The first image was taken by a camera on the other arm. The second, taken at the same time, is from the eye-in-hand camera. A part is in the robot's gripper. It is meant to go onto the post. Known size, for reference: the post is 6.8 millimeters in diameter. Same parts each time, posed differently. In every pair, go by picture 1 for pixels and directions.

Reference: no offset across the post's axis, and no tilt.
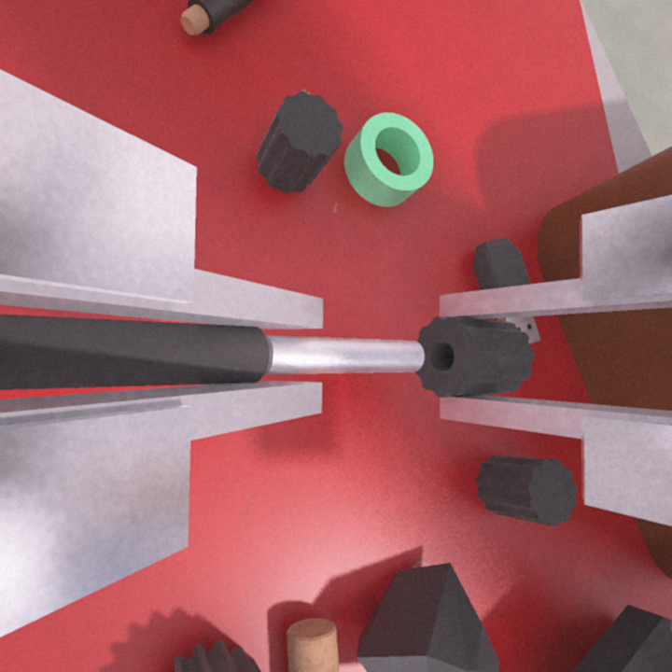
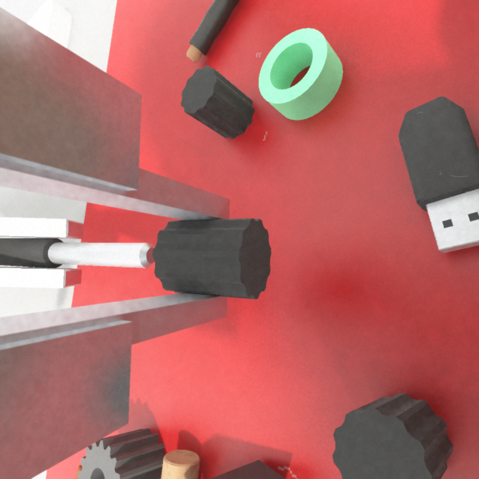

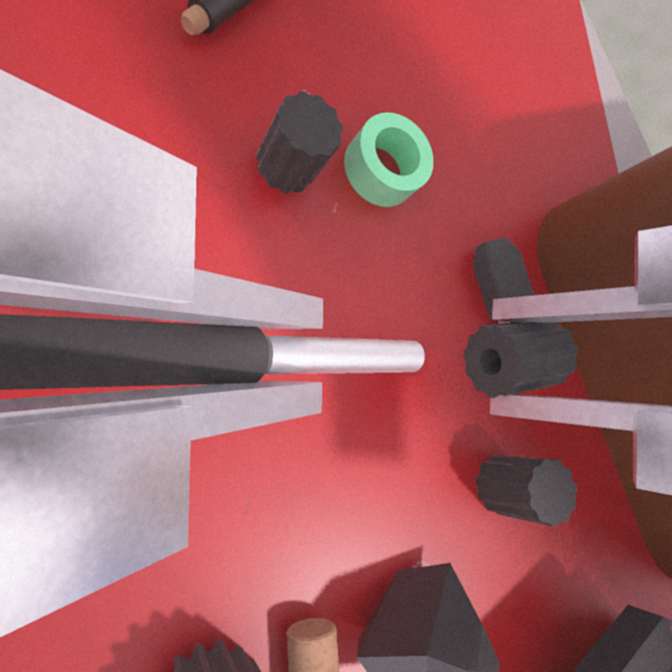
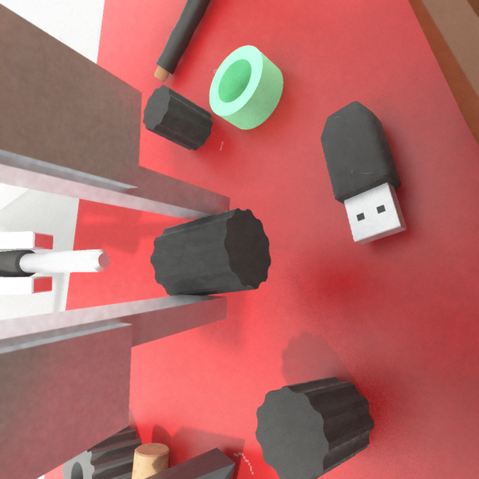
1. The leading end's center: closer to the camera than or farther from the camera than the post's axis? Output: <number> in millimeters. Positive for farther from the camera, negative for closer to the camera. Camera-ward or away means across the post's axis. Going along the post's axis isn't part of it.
0.8

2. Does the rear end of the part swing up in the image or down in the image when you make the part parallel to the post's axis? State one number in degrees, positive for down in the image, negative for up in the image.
6.7

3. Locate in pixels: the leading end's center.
(490, 361)

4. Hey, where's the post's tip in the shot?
(416, 356)

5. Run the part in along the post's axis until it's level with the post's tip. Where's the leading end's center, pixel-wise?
(414, 361)

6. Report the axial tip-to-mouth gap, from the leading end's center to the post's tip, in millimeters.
27.4 mm

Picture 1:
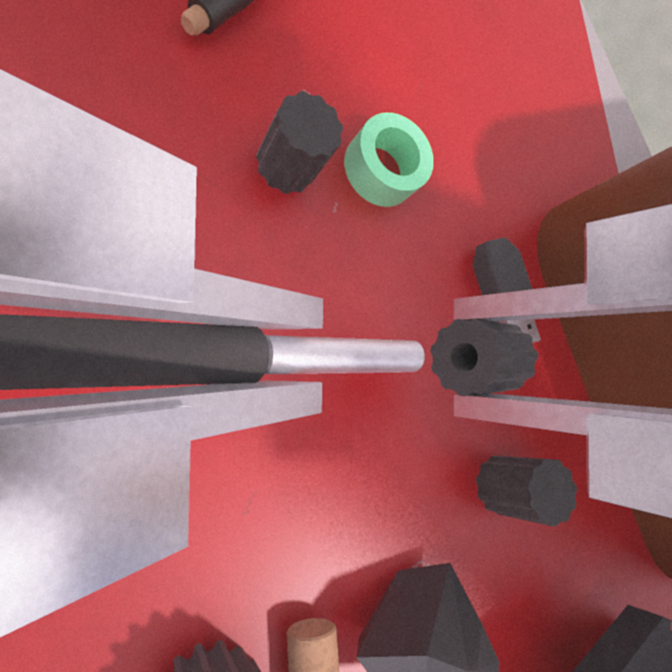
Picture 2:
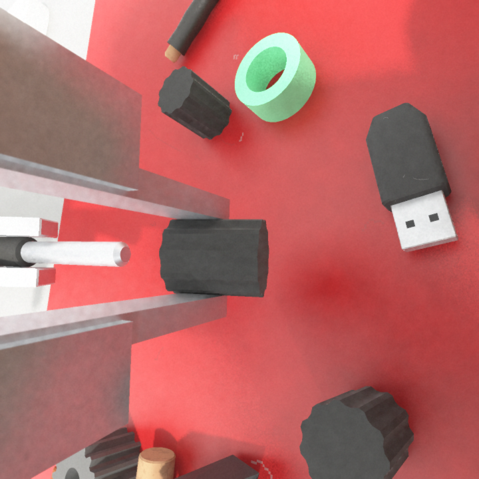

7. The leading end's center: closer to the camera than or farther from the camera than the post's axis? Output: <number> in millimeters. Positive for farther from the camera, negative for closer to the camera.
-0.1

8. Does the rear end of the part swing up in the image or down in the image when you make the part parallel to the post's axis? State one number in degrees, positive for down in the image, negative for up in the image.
0.2

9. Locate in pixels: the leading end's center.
(464, 357)

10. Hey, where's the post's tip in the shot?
(416, 356)

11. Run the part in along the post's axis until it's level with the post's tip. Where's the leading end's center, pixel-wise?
(417, 356)

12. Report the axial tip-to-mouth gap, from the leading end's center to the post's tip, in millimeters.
16.0 mm
